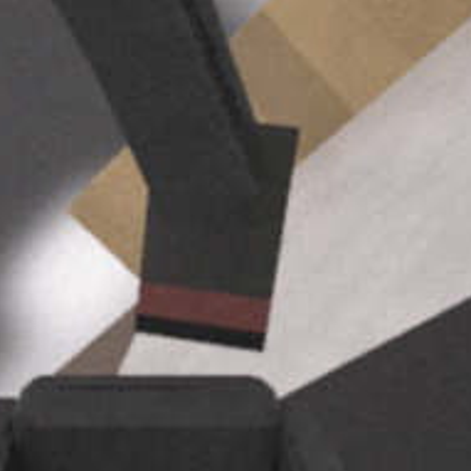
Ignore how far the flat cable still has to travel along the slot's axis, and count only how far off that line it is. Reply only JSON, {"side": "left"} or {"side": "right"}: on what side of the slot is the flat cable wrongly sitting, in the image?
{"side": "right"}
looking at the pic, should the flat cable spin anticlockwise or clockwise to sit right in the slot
anticlockwise
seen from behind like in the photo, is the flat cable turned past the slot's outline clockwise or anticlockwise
clockwise
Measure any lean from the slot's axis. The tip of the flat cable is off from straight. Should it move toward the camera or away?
away
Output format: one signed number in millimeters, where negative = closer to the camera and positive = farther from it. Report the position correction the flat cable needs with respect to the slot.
-14
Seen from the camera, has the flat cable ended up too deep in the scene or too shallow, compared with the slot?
Too deep
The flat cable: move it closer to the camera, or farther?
Closer
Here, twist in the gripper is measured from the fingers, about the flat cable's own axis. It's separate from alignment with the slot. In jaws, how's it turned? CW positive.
-14°
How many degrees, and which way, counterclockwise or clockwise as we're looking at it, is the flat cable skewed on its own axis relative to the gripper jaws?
14 degrees counterclockwise
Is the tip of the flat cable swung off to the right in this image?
No.
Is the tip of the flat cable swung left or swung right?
It's swung left.
